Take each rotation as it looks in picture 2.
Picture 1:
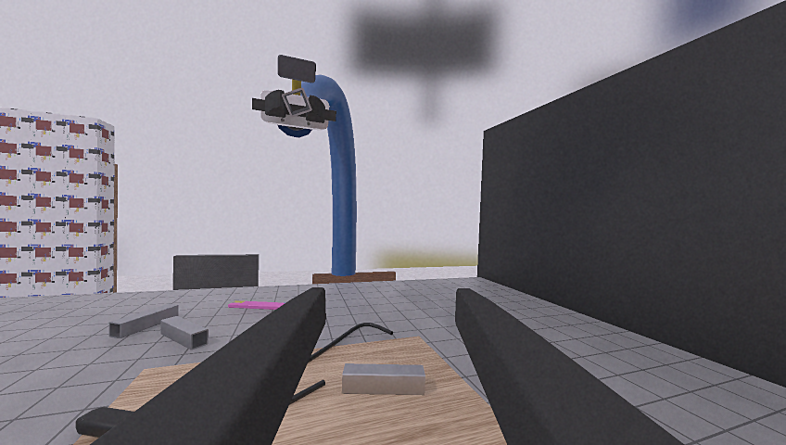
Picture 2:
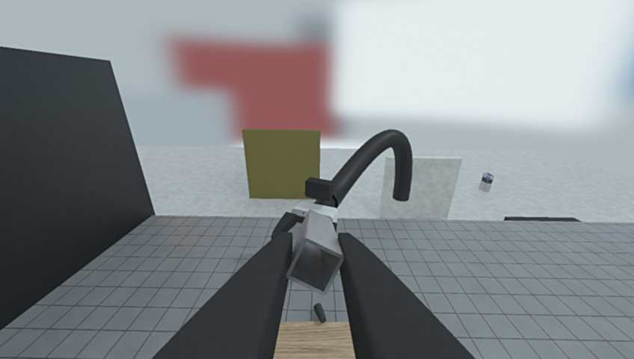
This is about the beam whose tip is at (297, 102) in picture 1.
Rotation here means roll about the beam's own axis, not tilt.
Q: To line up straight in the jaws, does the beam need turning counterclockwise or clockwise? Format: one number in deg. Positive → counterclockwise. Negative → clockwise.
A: +25.9
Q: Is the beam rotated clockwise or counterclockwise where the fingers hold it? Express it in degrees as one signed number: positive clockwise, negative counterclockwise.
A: +25.9
